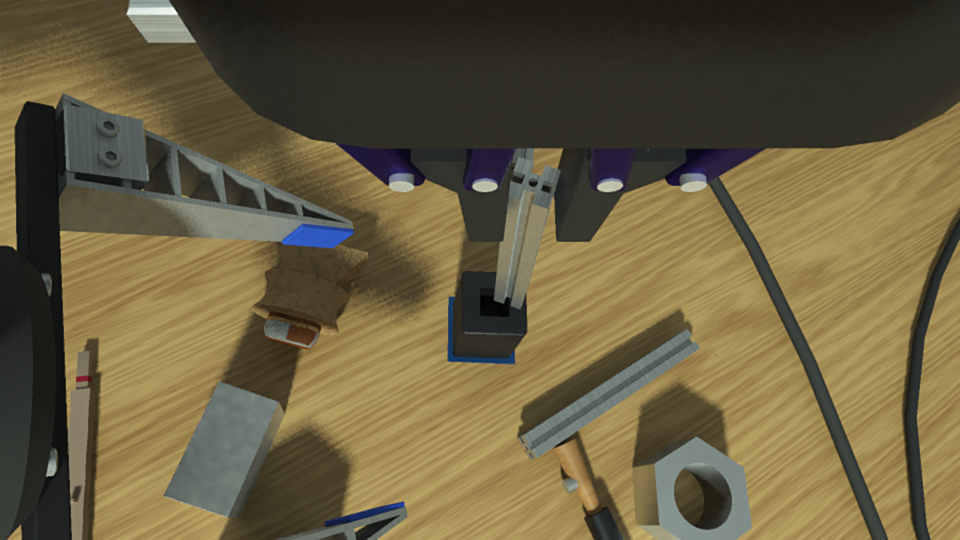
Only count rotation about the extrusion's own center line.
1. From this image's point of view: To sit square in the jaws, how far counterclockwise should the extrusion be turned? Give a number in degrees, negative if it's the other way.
+19
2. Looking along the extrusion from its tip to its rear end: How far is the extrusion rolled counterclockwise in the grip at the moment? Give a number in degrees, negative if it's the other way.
+19
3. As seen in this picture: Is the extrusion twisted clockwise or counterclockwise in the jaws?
Clockwise
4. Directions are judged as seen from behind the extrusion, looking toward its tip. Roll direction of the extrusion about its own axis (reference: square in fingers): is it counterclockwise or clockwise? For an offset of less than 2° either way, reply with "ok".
Clockwise
